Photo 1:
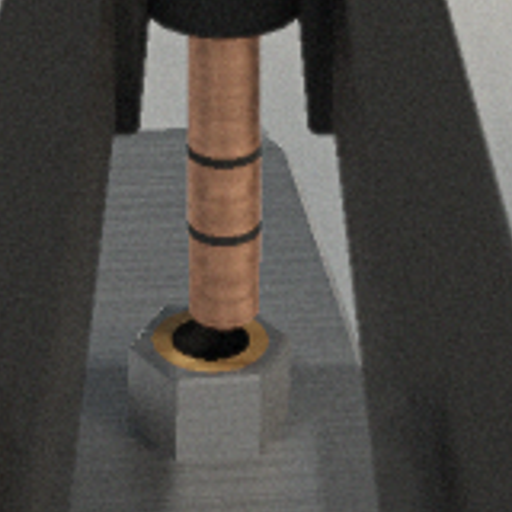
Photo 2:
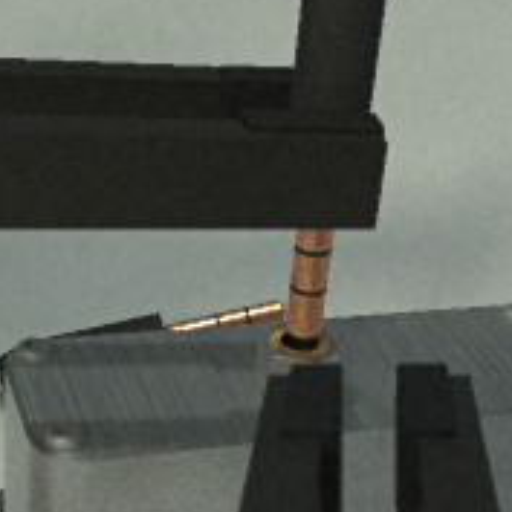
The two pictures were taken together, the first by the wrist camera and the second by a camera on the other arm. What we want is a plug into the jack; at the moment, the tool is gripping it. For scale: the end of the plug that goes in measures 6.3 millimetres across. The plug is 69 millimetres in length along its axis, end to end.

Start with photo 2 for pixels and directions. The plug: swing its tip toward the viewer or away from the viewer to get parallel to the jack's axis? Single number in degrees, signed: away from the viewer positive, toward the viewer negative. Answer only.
1

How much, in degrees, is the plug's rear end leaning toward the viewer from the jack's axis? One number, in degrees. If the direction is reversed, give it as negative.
-1

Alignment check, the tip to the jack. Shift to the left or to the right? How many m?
0.0002 m left

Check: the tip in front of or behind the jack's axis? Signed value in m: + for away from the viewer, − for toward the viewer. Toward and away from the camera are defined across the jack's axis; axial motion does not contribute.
-0.0011

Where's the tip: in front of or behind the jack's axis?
in front

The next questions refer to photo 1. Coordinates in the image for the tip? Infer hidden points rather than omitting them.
(224, 317)

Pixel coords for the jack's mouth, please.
(210, 339)

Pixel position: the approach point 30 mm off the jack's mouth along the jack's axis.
(217, 31)

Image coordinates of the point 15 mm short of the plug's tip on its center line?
(224, 167)

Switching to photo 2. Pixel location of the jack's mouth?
(300, 341)

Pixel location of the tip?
(302, 333)

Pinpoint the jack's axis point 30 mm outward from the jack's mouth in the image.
(322, 186)

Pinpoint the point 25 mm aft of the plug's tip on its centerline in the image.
(318, 203)

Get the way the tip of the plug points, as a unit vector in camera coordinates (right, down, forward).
[-0.13, 0.84, 0.53]

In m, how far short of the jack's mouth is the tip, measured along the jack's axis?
0.0024 m

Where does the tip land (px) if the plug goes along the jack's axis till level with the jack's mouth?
(301, 344)

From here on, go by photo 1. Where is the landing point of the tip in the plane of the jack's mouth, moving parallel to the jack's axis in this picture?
(223, 340)

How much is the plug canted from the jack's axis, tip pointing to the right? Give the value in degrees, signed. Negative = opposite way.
1

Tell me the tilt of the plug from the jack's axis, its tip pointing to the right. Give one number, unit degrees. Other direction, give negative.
1
